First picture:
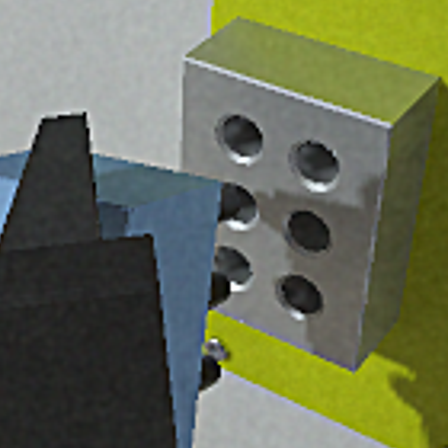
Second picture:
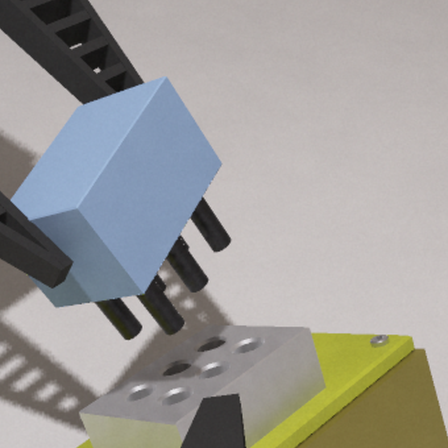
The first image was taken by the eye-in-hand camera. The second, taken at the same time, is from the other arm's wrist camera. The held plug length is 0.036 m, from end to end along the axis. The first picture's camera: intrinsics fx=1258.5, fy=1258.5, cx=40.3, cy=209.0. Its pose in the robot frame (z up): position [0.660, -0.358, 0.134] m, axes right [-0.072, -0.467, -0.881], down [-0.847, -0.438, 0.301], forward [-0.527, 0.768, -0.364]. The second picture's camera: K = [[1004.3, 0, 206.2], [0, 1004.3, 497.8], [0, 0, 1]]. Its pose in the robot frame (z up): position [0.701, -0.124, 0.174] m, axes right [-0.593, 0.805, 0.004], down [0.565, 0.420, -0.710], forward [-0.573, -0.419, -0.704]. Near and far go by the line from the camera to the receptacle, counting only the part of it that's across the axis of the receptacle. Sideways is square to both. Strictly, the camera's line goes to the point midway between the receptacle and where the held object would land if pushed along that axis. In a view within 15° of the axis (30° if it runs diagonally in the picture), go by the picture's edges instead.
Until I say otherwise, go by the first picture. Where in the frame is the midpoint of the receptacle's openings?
(270, 219)

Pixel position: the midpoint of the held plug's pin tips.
(177, 277)

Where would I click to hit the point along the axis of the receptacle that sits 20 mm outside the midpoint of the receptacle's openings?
(197, 290)

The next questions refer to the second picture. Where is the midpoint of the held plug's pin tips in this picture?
(177, 287)

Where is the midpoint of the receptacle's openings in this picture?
(193, 368)

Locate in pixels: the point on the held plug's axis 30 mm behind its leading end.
(94, 175)

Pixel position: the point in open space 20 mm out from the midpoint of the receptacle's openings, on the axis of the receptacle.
(165, 284)

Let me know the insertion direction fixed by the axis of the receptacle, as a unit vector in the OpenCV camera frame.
[0.30, 0.84, 0.46]

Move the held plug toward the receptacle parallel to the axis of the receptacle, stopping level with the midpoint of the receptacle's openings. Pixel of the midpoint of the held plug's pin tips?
(205, 369)

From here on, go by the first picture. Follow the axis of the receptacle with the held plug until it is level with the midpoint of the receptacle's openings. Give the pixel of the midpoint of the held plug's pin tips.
(248, 211)

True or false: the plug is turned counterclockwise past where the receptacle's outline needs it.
True

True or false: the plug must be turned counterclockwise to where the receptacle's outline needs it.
False

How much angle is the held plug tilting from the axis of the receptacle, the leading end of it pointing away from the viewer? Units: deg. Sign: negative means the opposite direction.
18

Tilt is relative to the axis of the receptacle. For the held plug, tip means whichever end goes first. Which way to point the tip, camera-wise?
Toward the camera.

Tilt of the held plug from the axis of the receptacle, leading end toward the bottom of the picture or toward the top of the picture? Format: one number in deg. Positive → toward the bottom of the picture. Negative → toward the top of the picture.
11

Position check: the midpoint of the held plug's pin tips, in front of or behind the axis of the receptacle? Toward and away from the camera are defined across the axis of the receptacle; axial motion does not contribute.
behind

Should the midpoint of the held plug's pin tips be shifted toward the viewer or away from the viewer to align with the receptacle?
toward

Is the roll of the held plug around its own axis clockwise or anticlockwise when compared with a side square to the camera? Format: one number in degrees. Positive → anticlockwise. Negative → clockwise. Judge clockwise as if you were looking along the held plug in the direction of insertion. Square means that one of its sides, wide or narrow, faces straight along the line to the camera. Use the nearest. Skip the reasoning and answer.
-33
